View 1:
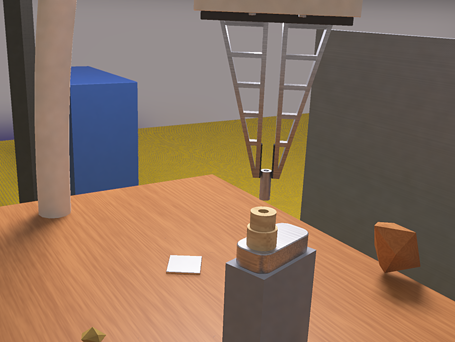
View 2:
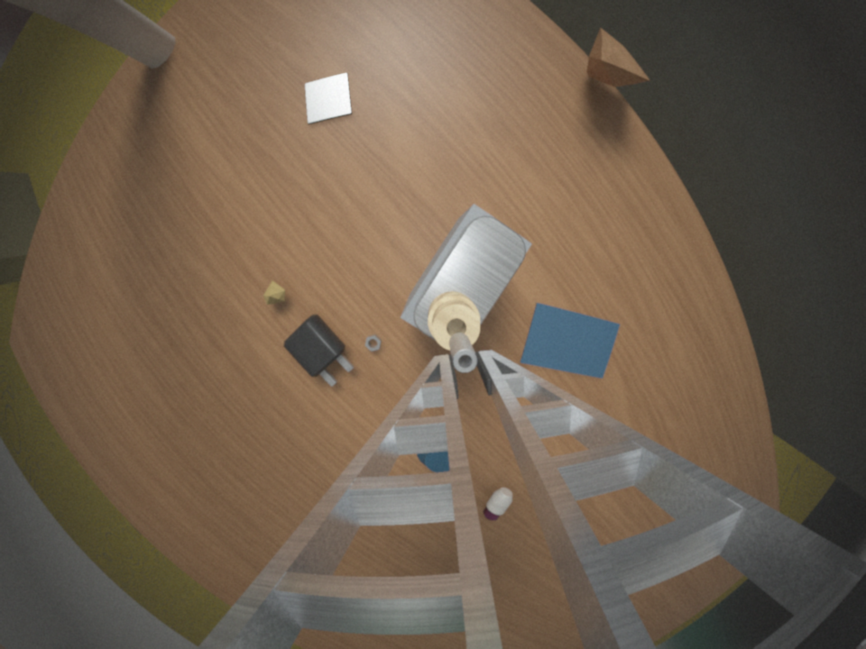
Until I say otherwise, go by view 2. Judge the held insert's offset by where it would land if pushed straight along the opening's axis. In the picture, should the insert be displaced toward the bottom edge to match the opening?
No

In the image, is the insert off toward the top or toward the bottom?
Bottom
